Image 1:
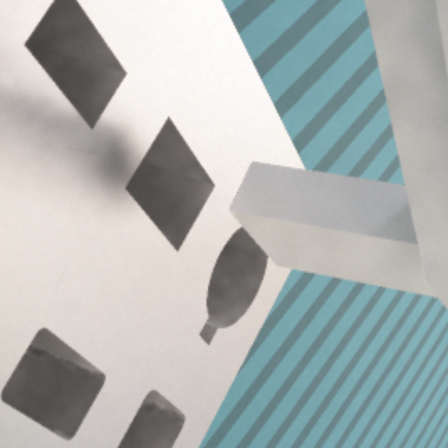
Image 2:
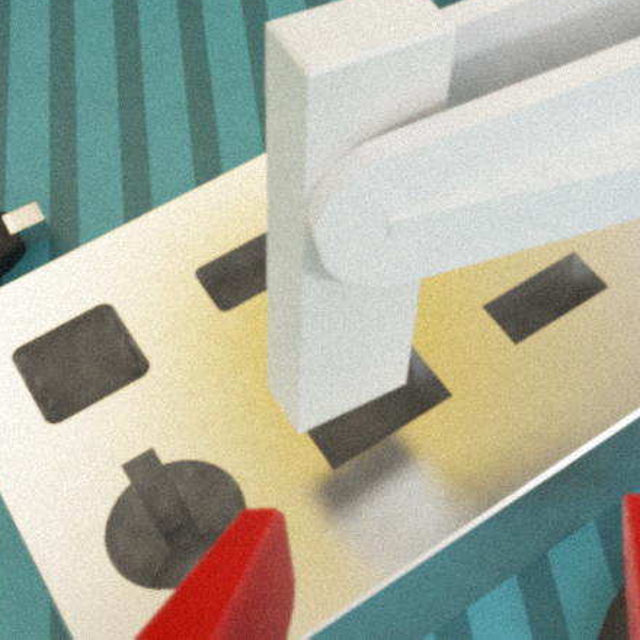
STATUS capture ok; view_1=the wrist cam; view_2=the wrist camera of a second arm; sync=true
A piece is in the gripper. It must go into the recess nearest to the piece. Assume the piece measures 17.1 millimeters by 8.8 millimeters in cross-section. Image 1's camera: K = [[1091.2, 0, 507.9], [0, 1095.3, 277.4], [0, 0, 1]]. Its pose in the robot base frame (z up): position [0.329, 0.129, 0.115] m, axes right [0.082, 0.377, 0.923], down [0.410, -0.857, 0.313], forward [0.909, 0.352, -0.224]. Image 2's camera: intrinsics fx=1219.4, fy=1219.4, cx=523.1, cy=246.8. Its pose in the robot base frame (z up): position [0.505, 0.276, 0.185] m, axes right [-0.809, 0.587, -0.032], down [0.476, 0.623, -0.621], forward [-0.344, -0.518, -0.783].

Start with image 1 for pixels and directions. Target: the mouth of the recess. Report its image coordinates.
(173, 187)
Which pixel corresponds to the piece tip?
(262, 214)
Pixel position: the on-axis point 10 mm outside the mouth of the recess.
(229, 206)
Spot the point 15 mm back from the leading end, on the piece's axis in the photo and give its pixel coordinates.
(346, 229)
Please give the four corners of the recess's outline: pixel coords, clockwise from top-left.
(168, 115), (215, 185), (177, 252), (124, 188)
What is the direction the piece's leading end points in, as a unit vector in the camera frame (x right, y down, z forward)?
[-0.92, -0.17, 0.35]
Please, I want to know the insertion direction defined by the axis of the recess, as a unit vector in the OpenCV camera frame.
[-0.92, -0.31, 0.22]
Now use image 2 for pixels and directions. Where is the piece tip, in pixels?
(337, 387)
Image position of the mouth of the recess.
(372, 402)
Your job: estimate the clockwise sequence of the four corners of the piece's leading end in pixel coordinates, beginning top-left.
(272, 390), (372, 344), (400, 384), (299, 432)
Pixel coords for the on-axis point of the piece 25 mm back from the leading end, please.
(345, 276)
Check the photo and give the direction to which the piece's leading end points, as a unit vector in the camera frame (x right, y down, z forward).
[-0.15, 0.64, 0.75]
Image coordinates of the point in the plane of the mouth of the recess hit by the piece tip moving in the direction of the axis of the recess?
(350, 432)
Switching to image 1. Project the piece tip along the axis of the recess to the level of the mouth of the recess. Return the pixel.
(192, 190)
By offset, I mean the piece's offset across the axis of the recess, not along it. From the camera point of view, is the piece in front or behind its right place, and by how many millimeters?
Behind, 6 mm
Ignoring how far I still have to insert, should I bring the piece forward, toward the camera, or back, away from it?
I should bring it forward.
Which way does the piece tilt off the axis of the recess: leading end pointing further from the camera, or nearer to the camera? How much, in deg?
Further, 8 deg
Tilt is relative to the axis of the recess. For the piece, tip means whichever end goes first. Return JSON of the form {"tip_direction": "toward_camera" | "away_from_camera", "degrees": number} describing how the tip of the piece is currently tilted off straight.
{"tip_direction": "away_from_camera", "degrees": 8}
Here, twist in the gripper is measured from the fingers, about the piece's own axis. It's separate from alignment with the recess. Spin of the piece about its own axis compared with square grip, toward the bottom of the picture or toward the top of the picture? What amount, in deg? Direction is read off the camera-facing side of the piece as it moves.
Down, 12 deg
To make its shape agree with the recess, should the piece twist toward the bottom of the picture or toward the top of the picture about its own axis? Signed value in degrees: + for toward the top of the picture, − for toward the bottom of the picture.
-1
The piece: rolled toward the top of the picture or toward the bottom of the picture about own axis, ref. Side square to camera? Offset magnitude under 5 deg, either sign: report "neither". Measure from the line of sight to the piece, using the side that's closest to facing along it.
Up
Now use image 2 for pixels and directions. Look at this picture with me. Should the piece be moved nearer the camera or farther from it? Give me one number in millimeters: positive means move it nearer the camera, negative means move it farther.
-4 mm
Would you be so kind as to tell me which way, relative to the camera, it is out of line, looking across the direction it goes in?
Toward the camera
